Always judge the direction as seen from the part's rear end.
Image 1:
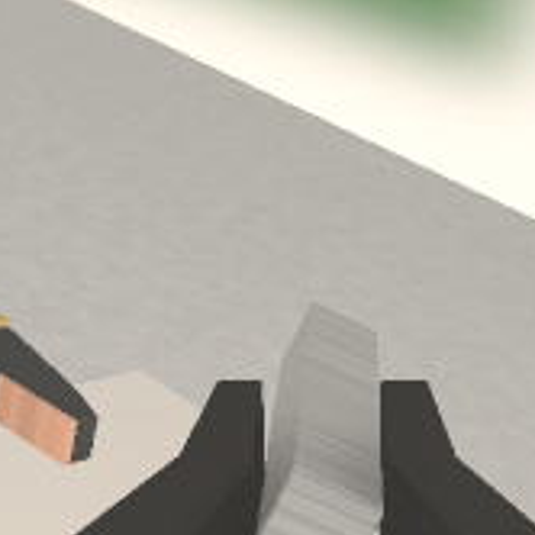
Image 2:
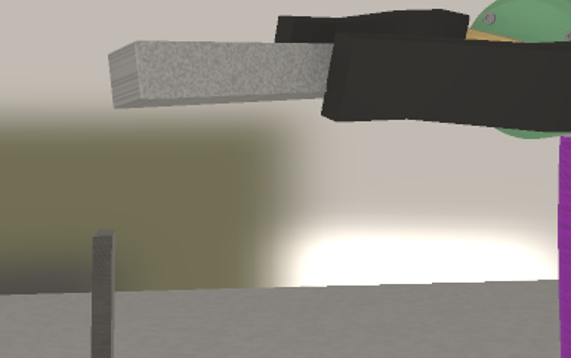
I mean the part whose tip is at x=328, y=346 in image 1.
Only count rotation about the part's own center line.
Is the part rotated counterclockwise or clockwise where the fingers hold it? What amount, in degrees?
clockwise, 26°

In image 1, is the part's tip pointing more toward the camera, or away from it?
away

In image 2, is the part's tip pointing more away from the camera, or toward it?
toward
